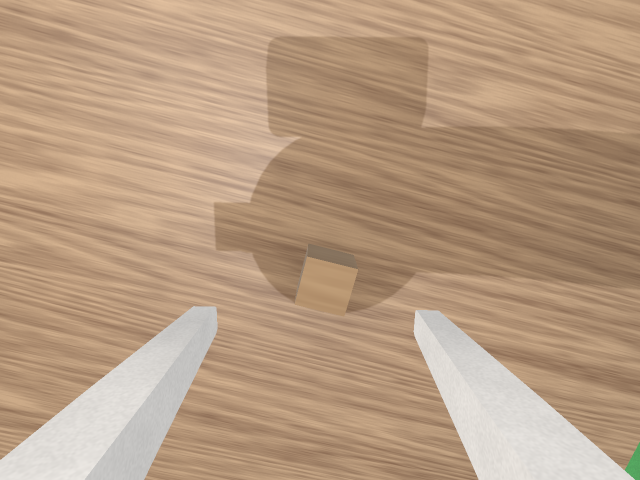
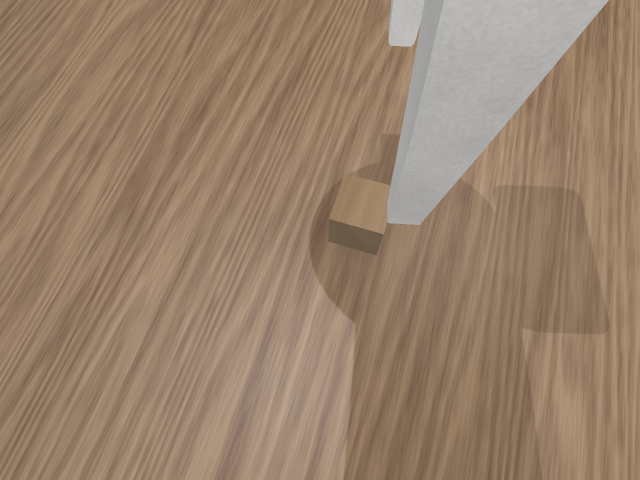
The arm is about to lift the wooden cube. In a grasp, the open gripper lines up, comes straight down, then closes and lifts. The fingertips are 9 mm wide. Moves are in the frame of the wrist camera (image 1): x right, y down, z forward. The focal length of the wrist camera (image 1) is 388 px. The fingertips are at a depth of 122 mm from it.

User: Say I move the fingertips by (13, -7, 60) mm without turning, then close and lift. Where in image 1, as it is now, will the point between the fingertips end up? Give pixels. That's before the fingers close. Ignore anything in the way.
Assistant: (345, 279)

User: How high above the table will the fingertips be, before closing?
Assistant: 11 mm

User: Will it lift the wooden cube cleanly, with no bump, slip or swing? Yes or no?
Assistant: Yes
